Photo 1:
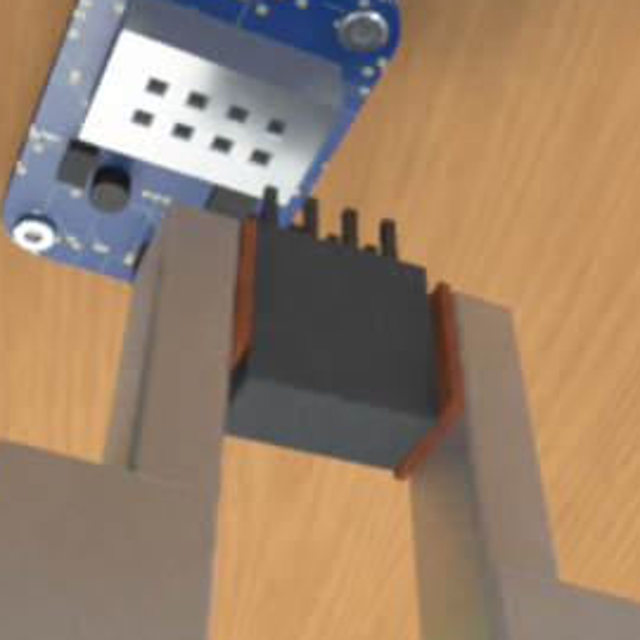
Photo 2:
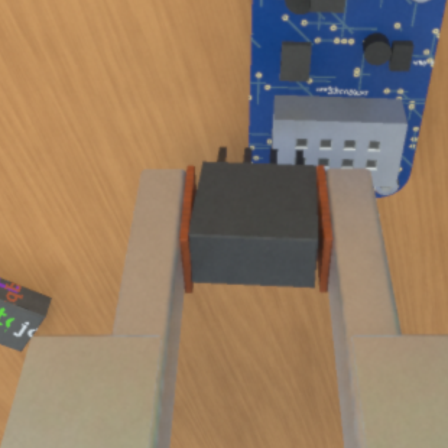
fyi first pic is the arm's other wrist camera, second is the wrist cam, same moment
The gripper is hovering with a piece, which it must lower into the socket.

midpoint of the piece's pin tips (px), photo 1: (321, 219)
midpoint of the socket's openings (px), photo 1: (209, 124)
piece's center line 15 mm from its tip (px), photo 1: (322, 319)
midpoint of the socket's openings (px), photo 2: (337, 154)
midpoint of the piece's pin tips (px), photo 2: (261, 161)
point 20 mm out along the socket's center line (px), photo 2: (344, 220)
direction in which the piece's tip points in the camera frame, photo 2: [0.06, -0.55, 0.83]
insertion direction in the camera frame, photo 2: [0.03, -0.60, 0.80]
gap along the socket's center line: 6.9 mm
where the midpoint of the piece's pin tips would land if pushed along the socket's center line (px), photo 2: (261, 140)
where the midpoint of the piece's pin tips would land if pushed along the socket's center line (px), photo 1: (320, 182)

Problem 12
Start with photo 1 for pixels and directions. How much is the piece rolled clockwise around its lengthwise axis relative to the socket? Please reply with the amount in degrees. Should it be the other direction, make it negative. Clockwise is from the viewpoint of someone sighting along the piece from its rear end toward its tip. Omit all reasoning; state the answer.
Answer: -2

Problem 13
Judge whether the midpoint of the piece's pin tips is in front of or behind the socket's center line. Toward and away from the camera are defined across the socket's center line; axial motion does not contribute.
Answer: behind

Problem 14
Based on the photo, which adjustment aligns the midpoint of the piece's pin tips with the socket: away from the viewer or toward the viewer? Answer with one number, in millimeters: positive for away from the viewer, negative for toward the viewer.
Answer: -8.5

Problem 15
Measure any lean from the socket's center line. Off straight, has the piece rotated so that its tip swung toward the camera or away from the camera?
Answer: Toward the camera

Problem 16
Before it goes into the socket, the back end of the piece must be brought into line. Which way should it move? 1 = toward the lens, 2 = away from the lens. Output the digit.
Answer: 1

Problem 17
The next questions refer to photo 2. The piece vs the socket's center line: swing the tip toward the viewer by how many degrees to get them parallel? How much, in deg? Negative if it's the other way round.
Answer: 4

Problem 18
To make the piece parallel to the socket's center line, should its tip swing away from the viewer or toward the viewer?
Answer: toward

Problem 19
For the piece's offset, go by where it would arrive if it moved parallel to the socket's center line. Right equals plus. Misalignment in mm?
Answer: -15.7 mm

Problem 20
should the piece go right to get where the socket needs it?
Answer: yes
